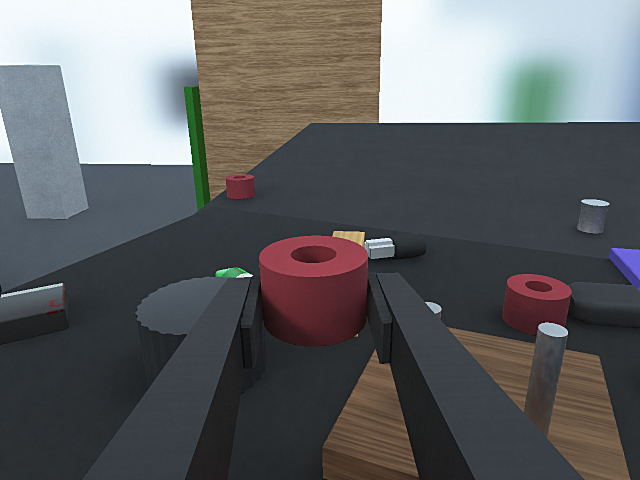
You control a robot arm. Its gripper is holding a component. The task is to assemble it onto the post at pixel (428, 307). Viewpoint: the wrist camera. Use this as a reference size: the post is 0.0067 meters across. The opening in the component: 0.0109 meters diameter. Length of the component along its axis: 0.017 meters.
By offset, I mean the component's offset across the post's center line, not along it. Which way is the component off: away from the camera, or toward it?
toward
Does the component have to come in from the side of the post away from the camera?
No
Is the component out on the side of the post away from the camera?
No
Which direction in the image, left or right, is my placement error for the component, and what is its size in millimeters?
Left, 29 mm
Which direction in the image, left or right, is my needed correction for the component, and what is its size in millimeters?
Right, 29 mm
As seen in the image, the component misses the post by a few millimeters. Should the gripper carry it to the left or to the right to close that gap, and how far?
To the right, 29 mm
